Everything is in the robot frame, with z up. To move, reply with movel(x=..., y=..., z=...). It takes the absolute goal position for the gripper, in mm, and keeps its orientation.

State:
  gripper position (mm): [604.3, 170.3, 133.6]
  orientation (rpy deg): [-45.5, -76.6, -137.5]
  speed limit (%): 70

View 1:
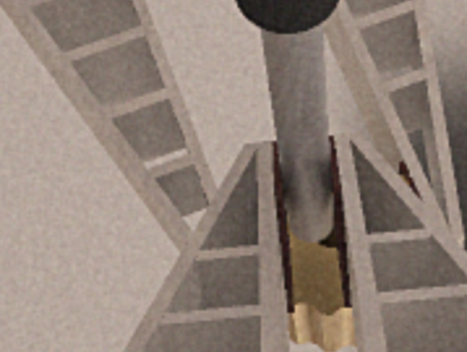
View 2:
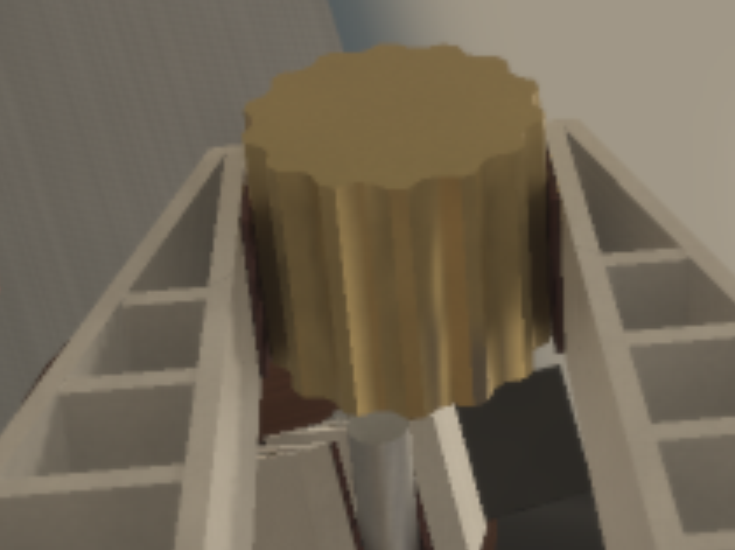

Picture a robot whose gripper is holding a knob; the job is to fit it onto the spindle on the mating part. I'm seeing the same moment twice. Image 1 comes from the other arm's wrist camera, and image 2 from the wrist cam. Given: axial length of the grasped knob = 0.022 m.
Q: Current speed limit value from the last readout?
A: 70%
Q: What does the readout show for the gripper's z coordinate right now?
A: 133.6 mm
